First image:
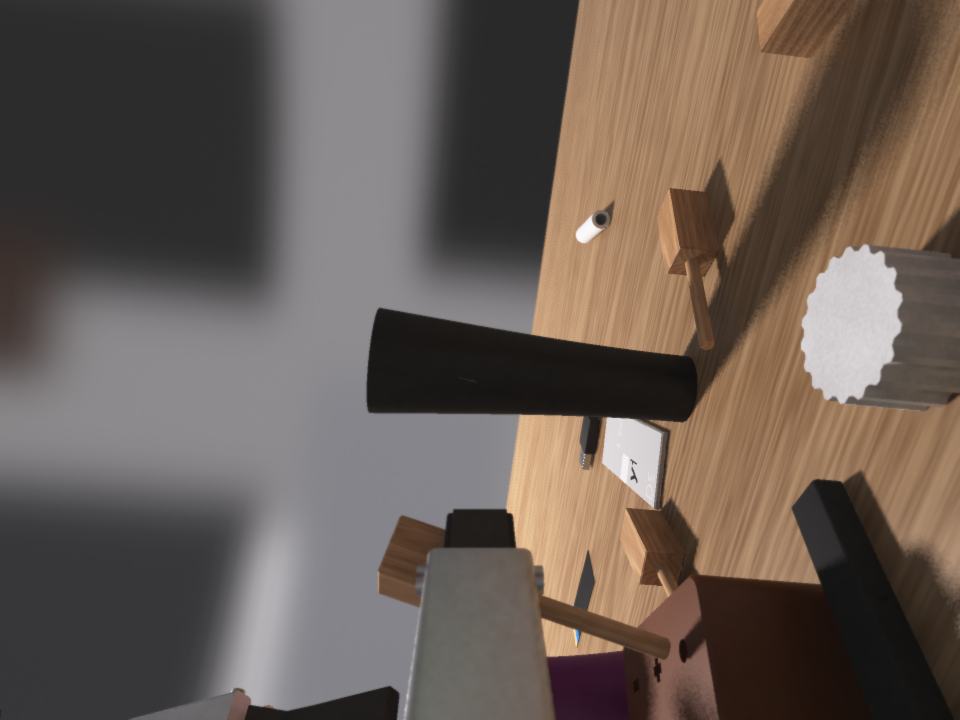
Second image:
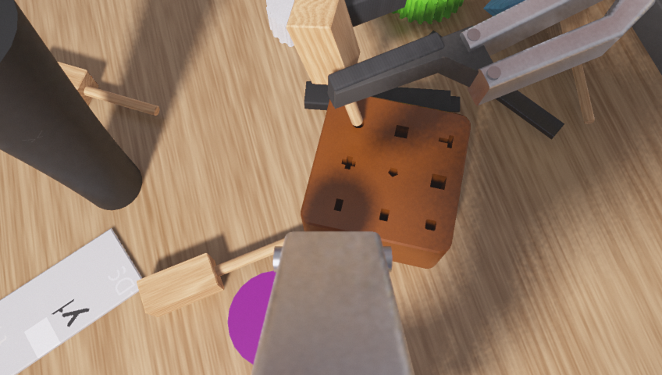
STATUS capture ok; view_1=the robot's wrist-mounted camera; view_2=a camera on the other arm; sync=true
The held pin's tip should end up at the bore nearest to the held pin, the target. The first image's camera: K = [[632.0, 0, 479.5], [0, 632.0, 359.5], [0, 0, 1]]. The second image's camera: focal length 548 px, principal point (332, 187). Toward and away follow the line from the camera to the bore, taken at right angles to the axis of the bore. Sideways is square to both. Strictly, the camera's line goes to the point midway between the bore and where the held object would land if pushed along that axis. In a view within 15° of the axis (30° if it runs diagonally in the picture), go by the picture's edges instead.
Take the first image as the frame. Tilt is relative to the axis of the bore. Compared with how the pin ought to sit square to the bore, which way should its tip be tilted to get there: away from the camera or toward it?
Away from the camera
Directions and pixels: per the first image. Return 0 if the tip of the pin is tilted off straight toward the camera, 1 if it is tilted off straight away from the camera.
0
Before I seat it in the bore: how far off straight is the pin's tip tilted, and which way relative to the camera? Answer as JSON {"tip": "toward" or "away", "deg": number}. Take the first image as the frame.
{"tip": "toward", "deg": 2}
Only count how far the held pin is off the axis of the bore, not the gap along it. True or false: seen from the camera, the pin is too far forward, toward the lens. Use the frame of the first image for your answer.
False
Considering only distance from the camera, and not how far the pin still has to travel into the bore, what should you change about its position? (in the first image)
Move it closer to the camera
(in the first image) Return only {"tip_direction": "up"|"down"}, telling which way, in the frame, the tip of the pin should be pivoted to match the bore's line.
{"tip_direction": "up"}
